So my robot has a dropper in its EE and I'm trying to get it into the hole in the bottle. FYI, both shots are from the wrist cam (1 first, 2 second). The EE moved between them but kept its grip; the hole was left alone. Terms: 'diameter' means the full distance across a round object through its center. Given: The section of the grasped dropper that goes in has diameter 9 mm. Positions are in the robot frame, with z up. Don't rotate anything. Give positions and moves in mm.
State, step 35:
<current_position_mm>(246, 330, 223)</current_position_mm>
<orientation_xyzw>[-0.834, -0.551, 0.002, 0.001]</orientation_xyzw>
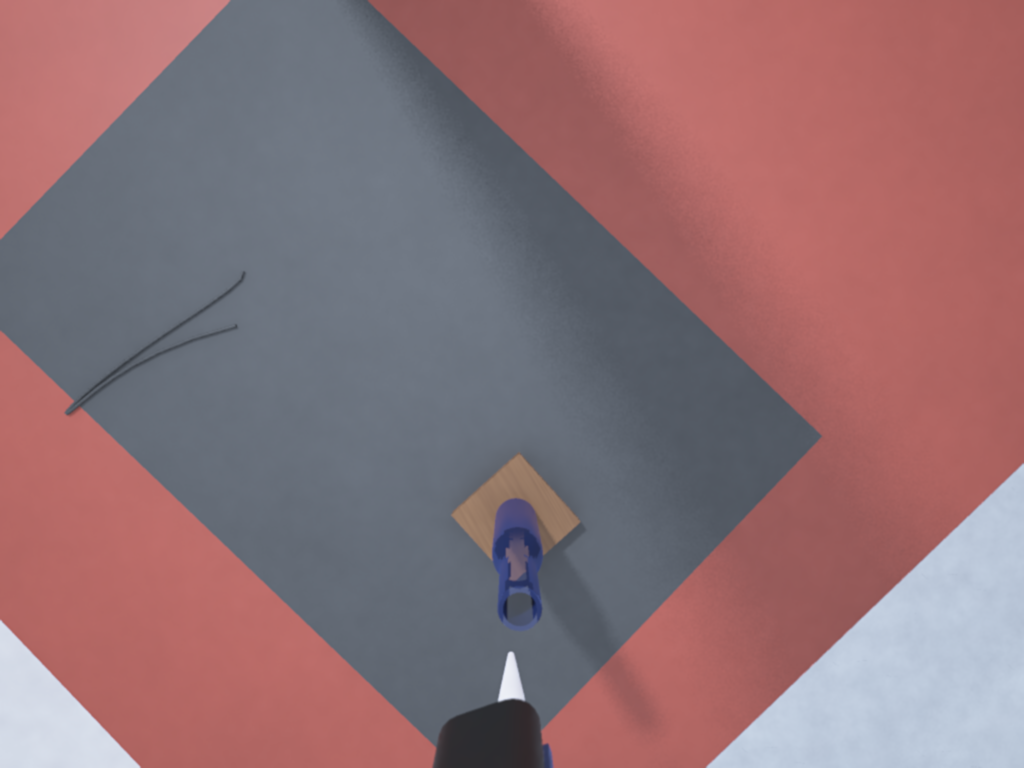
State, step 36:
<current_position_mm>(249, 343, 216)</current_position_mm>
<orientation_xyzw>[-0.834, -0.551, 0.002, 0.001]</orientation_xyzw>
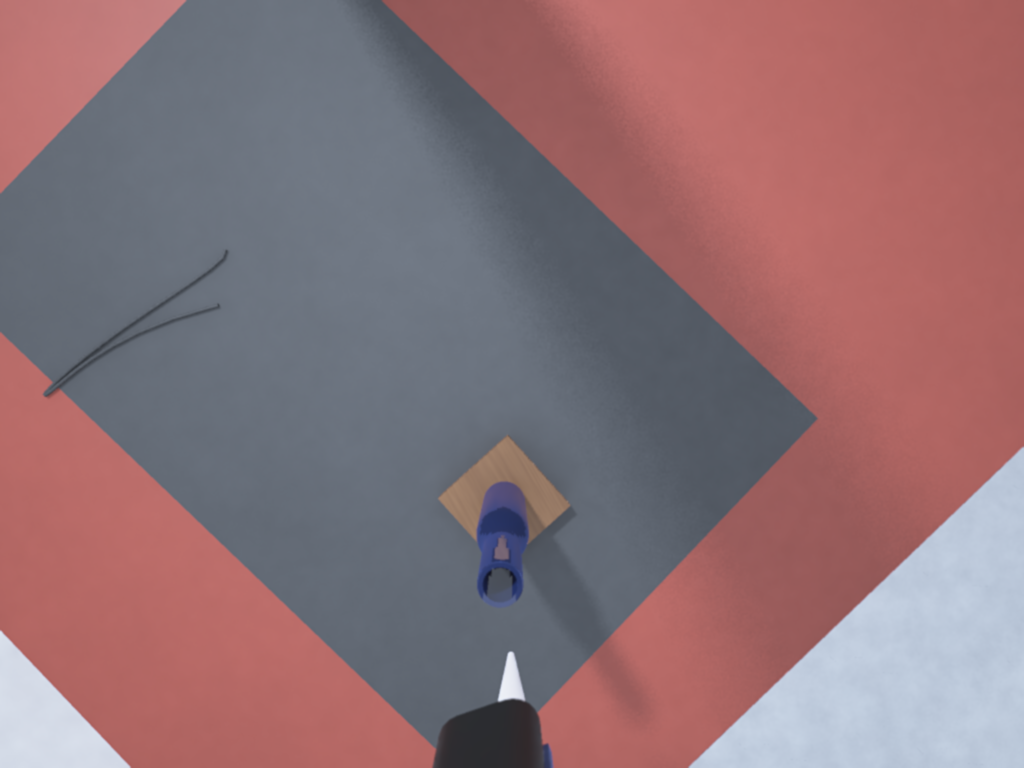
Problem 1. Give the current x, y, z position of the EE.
(249, 343, 216)

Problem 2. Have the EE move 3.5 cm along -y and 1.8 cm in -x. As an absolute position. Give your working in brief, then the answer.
Now at (249, 343, 216)
Move by (-18, -35, 0)
x: 249 - 18 = 231
y: 343 - 35 = 308
z: 216 + 0 = 216
Final answer: (231, 308, 216)
